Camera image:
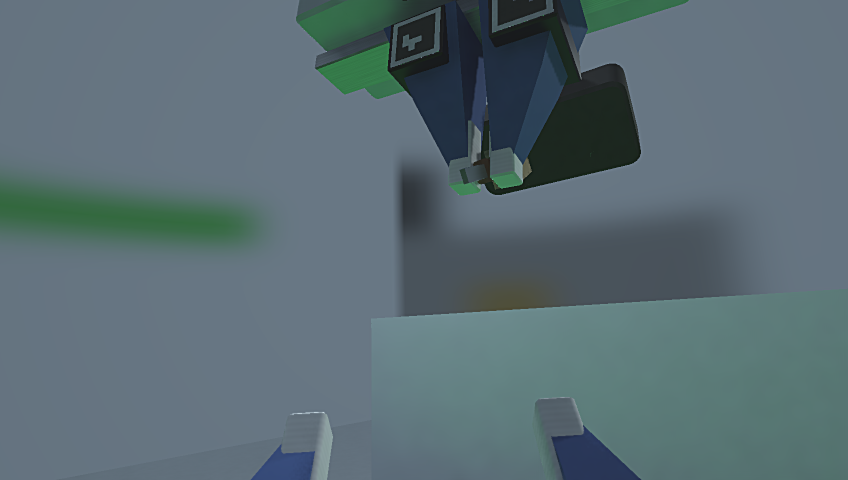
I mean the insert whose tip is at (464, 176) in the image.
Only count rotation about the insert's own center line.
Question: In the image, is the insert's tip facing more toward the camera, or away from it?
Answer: toward
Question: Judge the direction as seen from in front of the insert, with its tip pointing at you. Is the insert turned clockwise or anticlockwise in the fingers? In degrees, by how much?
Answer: 6 degrees anticlockwise
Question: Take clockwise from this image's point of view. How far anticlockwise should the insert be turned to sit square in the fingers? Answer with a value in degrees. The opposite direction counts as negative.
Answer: -6
